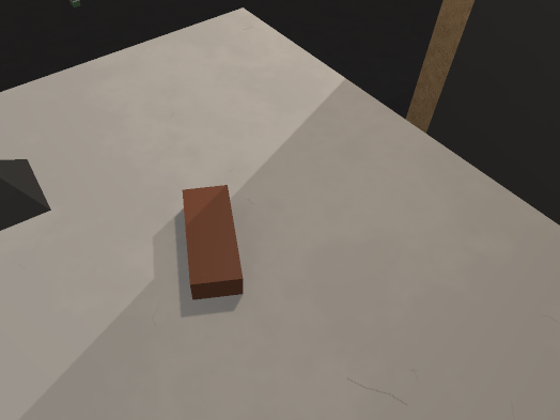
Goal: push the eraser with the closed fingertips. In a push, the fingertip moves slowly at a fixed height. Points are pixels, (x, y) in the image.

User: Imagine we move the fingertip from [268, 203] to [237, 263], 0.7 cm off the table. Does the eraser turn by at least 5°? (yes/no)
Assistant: yes
